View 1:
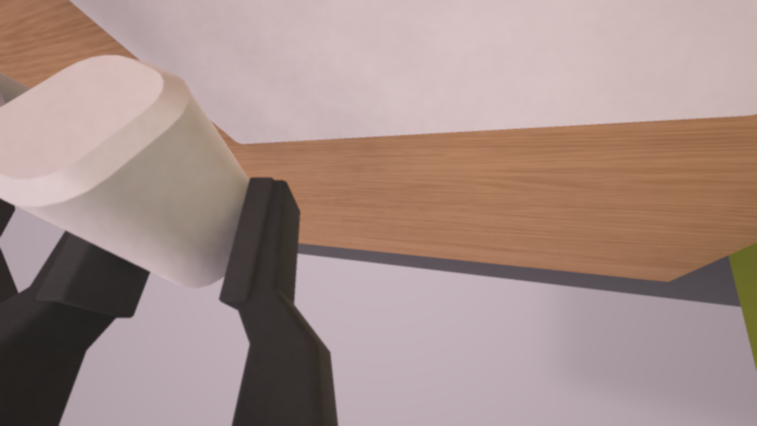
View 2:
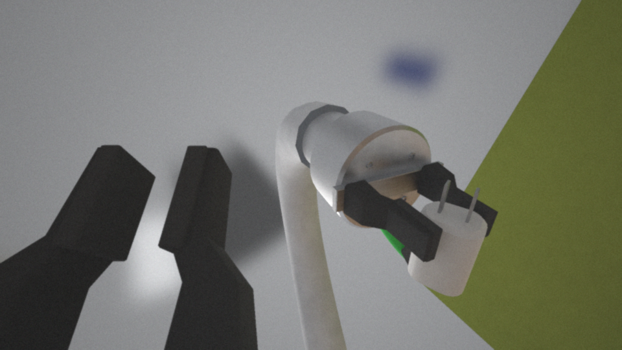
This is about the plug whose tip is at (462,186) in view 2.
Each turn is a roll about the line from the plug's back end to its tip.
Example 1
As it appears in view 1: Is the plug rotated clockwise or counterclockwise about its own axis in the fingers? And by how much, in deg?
29° clockwise

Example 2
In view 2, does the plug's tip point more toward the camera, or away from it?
toward

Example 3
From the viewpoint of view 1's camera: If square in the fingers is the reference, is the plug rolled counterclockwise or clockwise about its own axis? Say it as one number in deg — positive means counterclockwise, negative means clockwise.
-29
